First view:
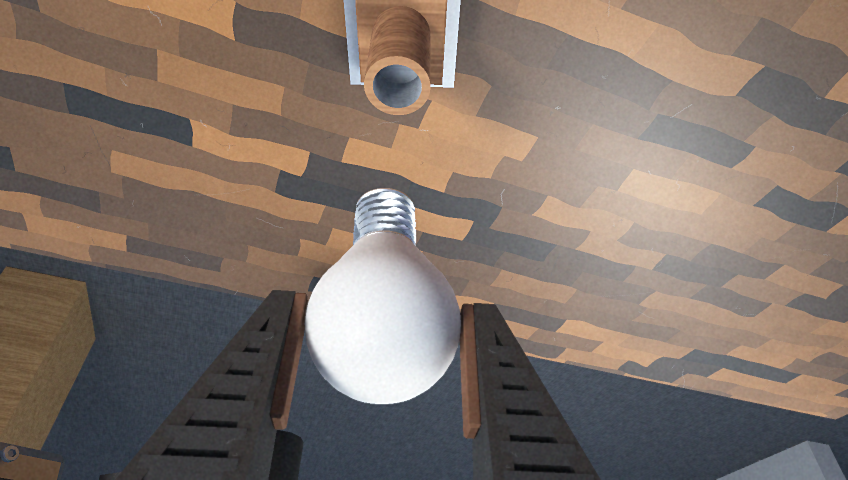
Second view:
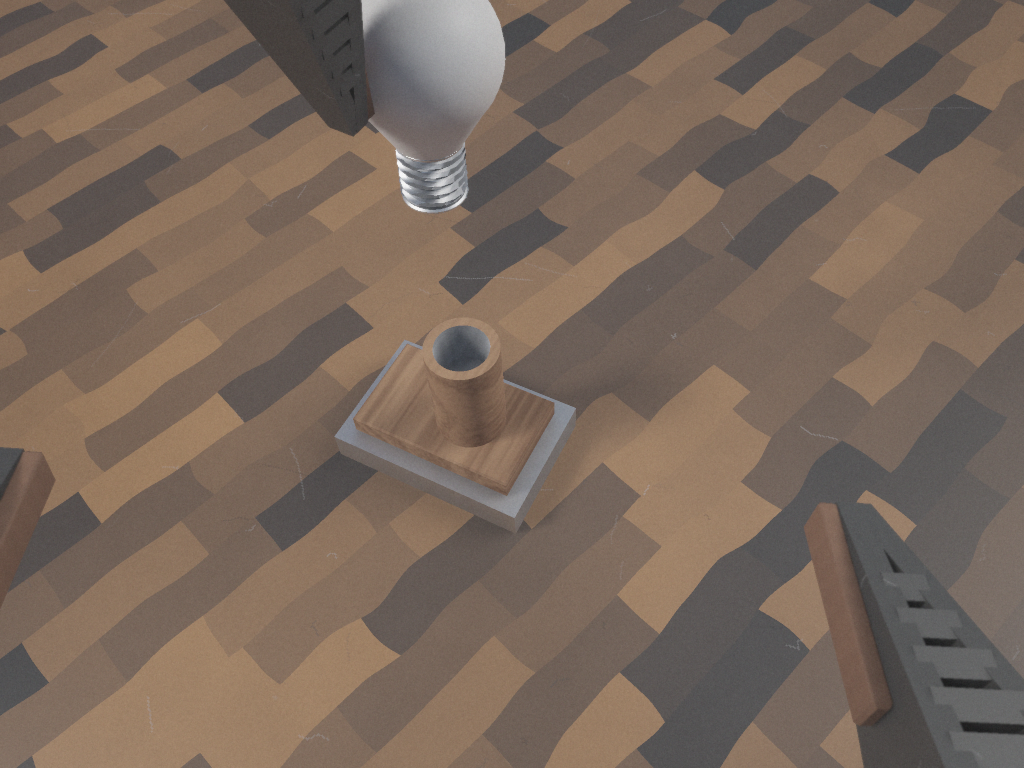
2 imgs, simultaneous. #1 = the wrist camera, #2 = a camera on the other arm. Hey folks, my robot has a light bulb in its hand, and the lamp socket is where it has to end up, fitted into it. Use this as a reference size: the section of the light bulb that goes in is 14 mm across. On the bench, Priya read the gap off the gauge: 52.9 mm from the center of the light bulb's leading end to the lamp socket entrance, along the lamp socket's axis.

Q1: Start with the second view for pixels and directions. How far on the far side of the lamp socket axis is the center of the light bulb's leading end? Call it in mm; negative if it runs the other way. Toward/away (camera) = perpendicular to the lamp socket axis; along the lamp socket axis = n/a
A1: 0.0
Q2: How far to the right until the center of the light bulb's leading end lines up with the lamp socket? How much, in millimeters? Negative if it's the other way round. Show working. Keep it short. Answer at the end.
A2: Leading end at [434, 193], lamp socket at [461, 348]
Gap along the axis ≈ 52.9 mm
Pushed straight in, it lands at [458, 348]
Its miss has a component of 3.3 px to the left
Scale that way ≈ 3.93 px/mm
Offset = 3.3 / 3.93 = 0.8 mm
=> +0.8
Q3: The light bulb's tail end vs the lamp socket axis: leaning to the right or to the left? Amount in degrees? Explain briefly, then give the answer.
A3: Leading end at [434, 193]
30 mm back along its center line: [422, 63]
If it were straight, that would be at [416, 67]
The difference has a component of 6.5 px to the right
At about 5.62 px/mm, that's 6.5 / 5.62 = 1.2 mm
Its tail end leans asin(1.2 / 30) = 2° that way, so its leading end points to the left
=> 2° right
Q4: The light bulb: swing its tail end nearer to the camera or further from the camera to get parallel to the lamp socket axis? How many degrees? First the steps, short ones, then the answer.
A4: If it were straight, the light bulb would be seen about 48° from end-on
It's seen about 50° from end-on
Its tail end leans 50 - 48 = 2° further from the camera, so its leading end points nearer to the camera
=> 2° nearer
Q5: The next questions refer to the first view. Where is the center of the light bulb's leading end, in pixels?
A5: [385, 208]
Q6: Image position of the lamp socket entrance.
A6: [397, 87]
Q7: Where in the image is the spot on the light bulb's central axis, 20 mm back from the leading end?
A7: [384, 276]
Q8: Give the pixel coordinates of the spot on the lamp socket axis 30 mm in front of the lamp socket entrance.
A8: [392, 149]
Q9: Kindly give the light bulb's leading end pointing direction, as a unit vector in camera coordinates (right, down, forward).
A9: [-0.04, -0.75, 0.66]
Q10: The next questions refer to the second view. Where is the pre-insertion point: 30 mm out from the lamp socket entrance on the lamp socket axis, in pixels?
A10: [449, 268]
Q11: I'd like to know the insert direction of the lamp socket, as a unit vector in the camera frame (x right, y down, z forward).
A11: [0.05, 0.57, 0.82]
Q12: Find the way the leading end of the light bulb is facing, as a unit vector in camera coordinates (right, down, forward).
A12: [0.01, 0.61, 0.79]
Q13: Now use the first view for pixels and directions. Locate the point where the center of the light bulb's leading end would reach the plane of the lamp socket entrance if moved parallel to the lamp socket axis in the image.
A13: [395, 85]
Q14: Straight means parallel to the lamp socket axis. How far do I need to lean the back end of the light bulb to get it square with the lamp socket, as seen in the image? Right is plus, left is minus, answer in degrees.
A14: -3°
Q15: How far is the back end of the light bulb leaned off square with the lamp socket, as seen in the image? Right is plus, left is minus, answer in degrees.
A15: 3°
